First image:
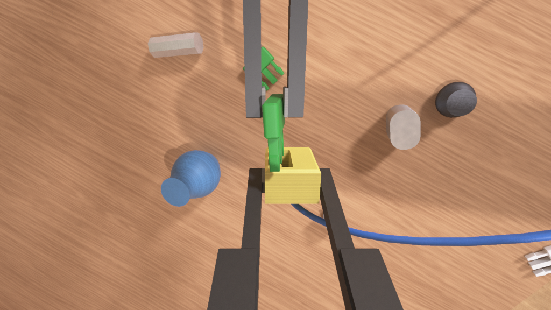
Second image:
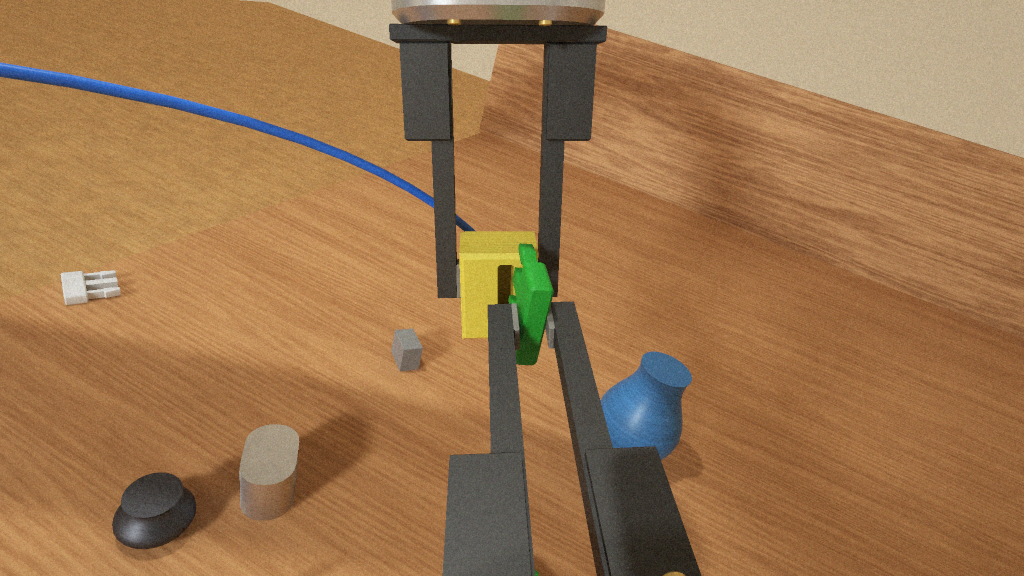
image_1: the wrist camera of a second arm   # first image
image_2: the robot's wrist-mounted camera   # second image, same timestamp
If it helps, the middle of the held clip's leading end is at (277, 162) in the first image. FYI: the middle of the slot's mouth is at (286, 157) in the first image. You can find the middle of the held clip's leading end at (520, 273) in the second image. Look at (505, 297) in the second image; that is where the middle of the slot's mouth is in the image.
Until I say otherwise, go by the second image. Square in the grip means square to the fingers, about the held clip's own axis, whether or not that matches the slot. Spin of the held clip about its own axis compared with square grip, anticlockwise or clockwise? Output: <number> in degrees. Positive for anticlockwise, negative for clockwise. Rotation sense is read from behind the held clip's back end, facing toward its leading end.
-10
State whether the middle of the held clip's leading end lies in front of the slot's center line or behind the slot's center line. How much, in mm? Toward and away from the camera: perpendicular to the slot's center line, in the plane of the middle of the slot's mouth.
In front, 13.3 mm
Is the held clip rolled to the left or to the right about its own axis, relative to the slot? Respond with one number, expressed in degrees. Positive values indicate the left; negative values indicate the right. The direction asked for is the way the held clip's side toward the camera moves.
-8
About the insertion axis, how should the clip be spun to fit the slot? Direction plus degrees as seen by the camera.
CCW 8°
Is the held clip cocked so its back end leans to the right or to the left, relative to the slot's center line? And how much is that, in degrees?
Right, 4 deg
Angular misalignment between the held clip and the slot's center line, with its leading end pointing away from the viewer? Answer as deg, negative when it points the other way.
-1
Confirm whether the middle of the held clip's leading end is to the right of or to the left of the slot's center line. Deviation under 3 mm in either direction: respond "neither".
Right
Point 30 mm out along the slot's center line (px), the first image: (287, 114)
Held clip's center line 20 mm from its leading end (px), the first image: (275, 132)
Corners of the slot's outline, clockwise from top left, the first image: (279, 149), (289, 149), (293, 167), (281, 167)
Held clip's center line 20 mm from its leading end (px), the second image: (526, 298)
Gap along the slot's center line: 2.1 mm
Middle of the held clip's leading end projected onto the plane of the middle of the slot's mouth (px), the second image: (519, 271)
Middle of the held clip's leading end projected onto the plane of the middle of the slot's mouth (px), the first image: (277, 165)
